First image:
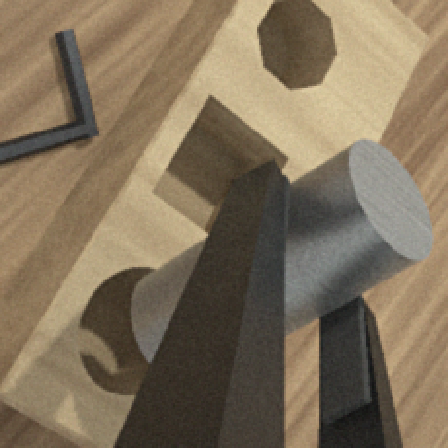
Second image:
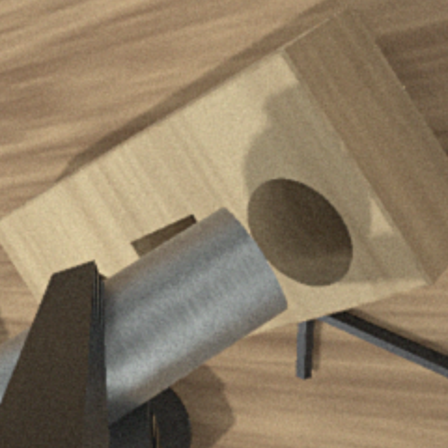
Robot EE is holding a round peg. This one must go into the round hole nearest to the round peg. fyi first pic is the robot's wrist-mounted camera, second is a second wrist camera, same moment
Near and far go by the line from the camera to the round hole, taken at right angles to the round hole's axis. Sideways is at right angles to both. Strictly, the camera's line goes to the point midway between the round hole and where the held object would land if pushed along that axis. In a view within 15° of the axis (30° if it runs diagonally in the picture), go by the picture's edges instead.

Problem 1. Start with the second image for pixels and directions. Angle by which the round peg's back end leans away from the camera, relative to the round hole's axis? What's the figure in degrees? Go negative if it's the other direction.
32

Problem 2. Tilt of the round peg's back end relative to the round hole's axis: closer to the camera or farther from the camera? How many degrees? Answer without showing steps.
Farther, 32°

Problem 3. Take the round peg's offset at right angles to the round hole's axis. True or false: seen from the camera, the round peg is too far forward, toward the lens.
False

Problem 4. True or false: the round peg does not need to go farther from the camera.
True

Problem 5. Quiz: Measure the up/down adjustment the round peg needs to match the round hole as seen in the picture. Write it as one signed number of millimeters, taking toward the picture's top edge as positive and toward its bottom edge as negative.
-2.1 mm

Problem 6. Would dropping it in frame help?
Yes
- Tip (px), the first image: (176, 327)
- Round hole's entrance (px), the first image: (136, 330)
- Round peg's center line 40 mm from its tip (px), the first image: (347, 224)
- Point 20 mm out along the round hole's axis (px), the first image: (189, 341)
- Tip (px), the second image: (253, 258)
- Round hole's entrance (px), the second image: (297, 233)
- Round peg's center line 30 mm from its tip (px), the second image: (109, 349)
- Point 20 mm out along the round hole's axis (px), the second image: (236, 290)
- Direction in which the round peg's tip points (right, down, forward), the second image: [0.85, -0.50, 0.16]
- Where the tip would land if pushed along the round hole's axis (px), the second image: (284, 229)
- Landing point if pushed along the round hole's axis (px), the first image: (149, 322)
